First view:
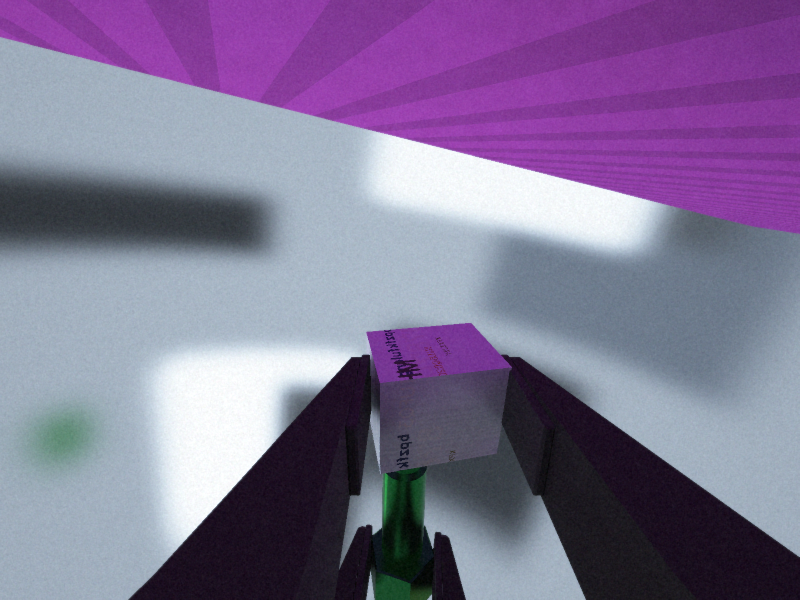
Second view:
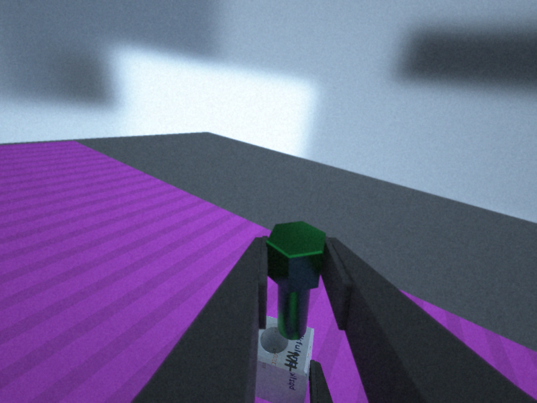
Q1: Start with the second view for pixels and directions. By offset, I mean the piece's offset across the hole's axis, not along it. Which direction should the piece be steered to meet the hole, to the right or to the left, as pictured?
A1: It should be steered to the left.
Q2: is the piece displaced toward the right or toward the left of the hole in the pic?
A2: toward the right
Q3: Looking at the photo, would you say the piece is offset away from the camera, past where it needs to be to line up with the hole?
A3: No
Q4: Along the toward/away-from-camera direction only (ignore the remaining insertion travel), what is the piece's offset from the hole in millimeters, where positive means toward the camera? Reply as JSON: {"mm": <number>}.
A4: {"mm": 1.6}
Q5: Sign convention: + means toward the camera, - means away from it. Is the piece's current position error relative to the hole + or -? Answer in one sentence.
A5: The error is +.
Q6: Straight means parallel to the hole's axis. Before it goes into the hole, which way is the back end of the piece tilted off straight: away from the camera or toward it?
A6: The back end is tilted 6° toward the camera.
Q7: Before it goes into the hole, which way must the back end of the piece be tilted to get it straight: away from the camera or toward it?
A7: The back end must be tilted 6° away from the camera.
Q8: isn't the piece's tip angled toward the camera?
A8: no
